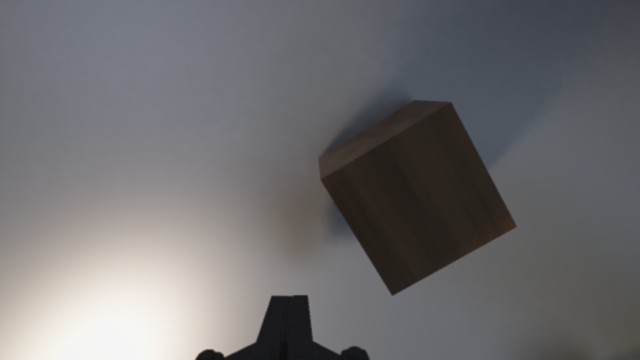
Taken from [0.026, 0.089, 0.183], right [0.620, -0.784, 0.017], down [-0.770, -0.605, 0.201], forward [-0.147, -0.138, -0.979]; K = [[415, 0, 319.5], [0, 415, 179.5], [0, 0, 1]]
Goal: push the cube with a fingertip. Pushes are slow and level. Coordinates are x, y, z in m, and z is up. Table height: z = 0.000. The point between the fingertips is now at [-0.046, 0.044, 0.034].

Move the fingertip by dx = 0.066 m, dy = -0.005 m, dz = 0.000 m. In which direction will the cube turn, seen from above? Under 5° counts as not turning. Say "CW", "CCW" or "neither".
neither

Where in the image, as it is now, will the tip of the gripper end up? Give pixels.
[410, 192]

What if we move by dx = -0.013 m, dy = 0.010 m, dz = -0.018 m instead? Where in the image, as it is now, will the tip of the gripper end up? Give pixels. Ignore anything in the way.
[256, 302]

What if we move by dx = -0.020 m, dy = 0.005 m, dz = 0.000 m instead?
[249, 343]

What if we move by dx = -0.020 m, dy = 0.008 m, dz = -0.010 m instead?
[246, 327]

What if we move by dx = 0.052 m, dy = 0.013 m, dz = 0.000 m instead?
[346, 193]

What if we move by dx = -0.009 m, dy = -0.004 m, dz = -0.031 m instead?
[289, 298]

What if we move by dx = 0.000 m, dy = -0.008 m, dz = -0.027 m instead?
[307, 294]

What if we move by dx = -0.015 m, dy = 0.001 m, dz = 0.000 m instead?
[265, 340]
